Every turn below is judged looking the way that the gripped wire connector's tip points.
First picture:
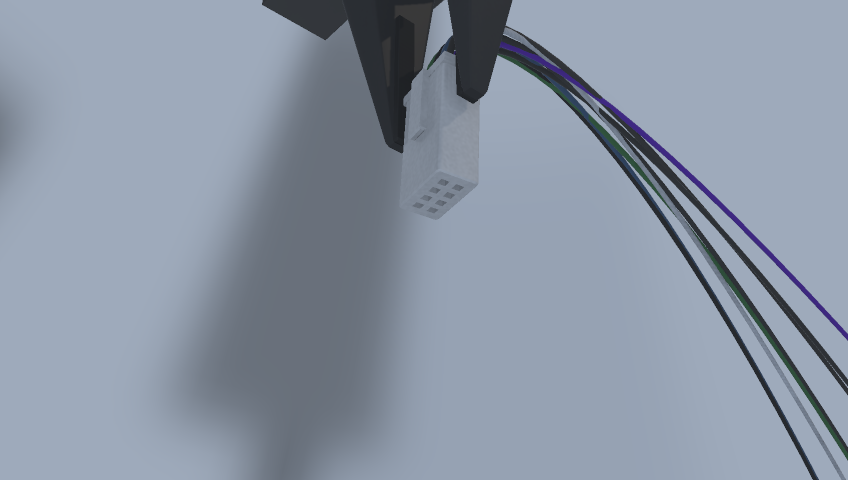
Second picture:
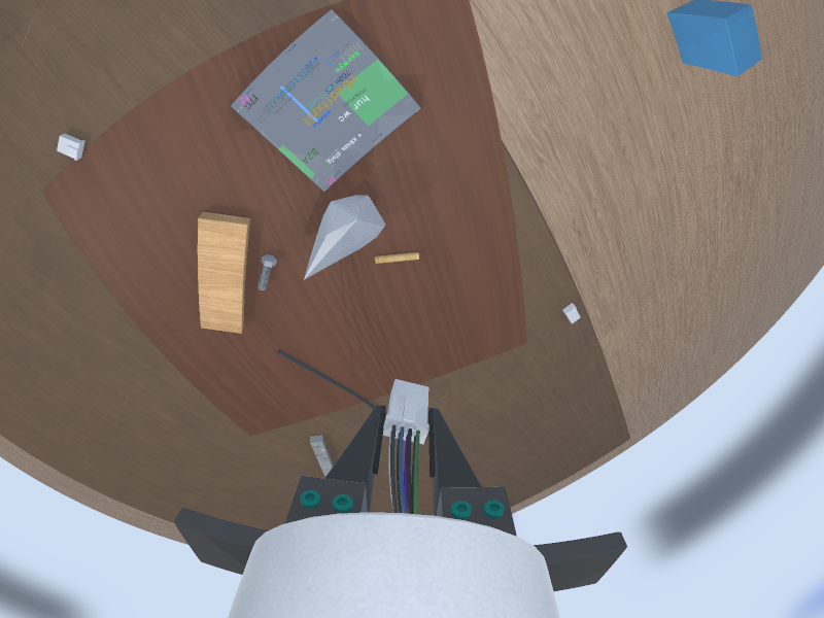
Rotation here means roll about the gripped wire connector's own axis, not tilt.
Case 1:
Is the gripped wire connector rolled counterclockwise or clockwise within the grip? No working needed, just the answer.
clockwise
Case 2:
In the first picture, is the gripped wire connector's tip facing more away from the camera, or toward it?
toward
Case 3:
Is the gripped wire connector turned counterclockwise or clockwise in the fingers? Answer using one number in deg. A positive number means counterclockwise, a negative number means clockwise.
-12
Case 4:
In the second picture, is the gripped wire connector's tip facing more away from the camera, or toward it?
away
